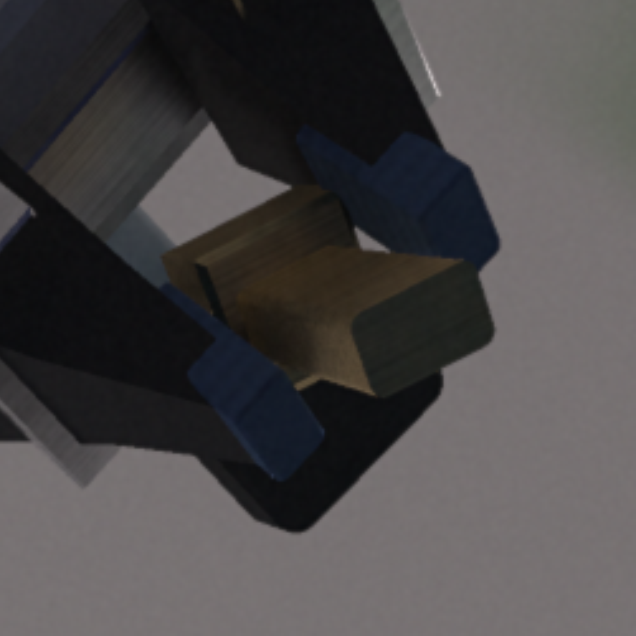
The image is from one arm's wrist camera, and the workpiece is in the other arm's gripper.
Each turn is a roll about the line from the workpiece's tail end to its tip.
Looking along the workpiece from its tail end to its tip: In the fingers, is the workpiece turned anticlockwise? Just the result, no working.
yes
